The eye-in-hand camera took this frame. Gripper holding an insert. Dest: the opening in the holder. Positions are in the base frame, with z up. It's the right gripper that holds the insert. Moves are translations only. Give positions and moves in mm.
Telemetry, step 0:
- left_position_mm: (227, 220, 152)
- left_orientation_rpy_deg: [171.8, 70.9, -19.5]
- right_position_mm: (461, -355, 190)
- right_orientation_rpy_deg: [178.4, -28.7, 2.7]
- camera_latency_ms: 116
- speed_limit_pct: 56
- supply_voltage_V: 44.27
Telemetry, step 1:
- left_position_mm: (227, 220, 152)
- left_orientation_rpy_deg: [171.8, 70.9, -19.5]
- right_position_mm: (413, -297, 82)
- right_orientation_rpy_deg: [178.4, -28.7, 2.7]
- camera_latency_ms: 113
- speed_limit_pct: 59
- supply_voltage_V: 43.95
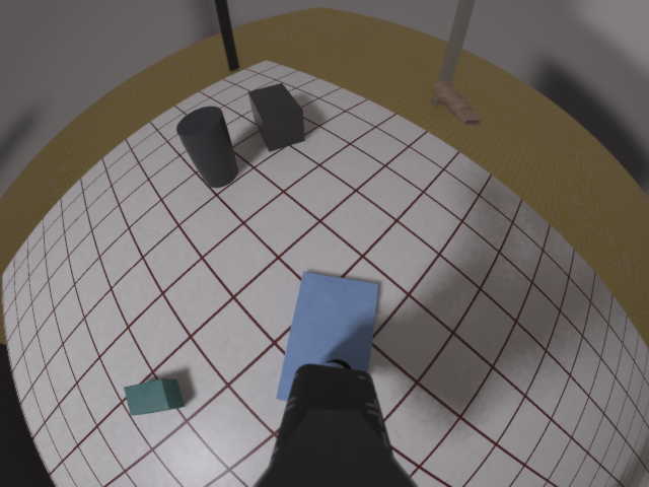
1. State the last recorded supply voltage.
43.95 V
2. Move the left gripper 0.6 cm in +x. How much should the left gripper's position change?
(6, 0, 0)
